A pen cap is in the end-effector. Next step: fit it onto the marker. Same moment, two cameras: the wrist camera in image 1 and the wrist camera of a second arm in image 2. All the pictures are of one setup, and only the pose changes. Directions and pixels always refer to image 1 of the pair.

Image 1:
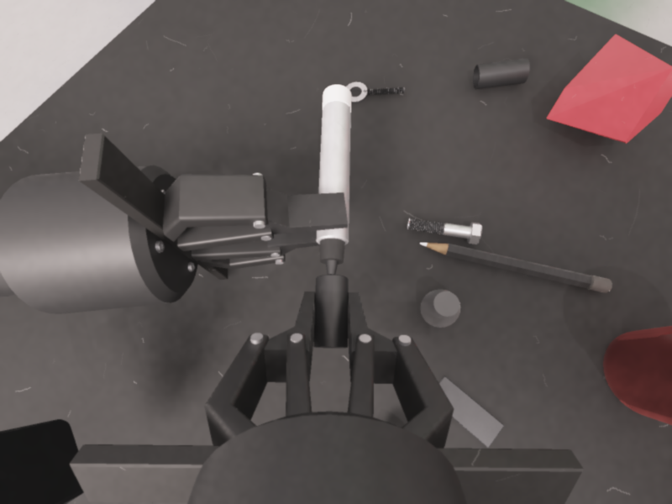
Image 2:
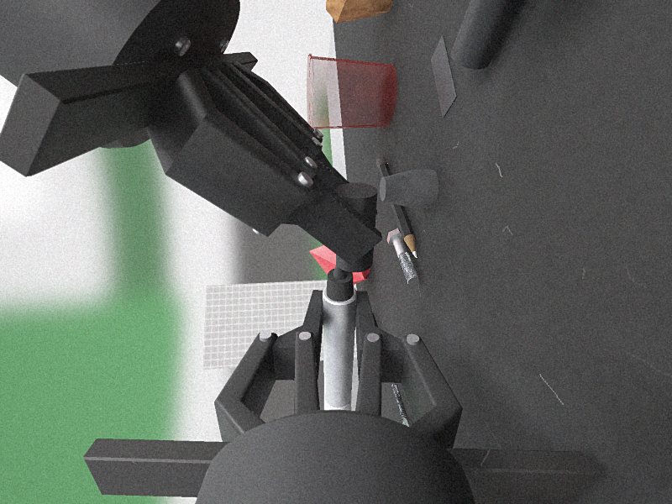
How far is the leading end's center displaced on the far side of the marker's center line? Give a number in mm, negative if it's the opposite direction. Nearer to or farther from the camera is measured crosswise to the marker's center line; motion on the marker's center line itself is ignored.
6
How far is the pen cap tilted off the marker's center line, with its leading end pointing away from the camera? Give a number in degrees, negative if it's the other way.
0.7
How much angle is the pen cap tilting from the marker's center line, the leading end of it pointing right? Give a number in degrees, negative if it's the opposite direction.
-0.9

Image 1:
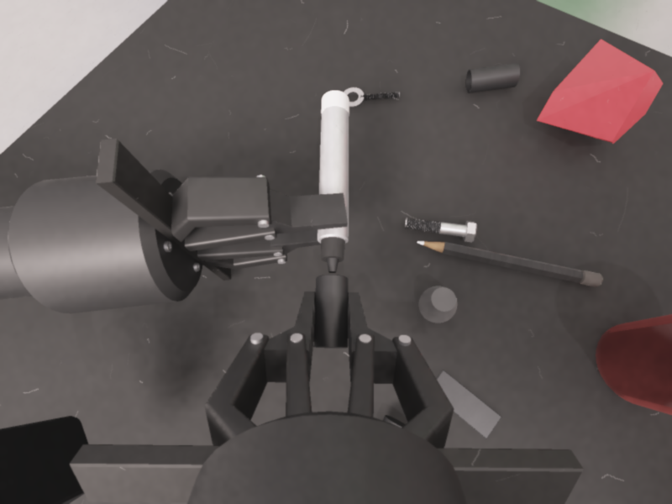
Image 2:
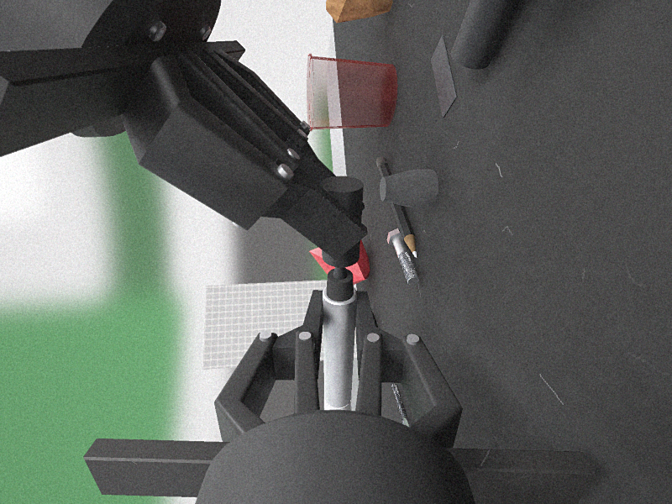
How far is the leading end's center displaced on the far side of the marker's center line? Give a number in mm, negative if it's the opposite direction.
0
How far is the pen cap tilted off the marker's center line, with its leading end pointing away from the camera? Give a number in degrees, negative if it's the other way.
0.0
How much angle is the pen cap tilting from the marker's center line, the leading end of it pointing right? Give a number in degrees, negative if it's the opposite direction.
0.2

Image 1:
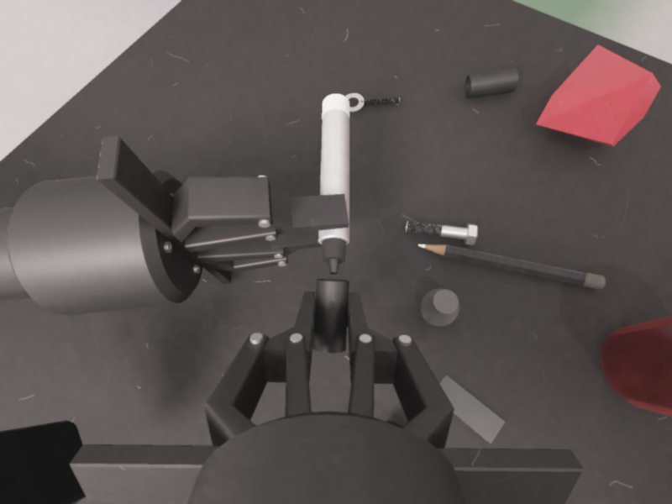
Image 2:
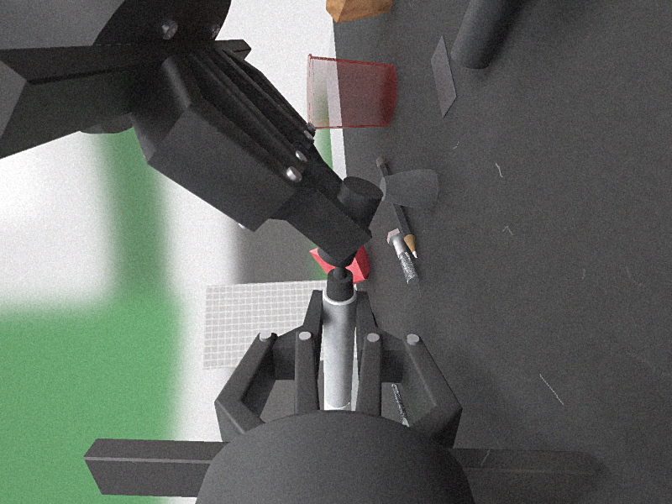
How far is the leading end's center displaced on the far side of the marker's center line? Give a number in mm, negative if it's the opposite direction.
-2
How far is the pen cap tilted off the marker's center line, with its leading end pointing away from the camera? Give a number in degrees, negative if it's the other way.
-18.2
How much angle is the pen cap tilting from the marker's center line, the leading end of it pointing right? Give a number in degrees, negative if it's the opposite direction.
2.1

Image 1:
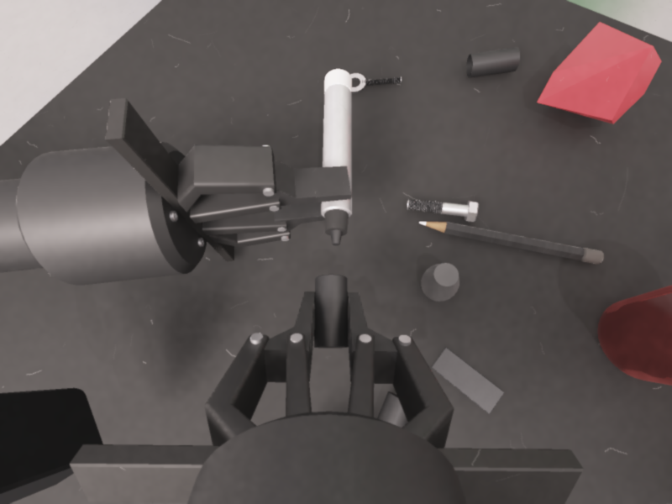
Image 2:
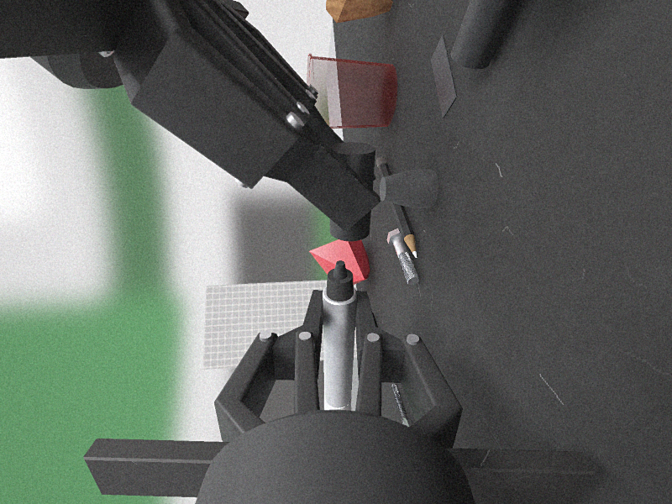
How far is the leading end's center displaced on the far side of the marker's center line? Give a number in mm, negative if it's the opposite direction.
3
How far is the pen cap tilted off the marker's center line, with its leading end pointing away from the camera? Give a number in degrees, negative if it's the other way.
-0.1
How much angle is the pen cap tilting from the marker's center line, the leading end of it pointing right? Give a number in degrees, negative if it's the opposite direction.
-1.0
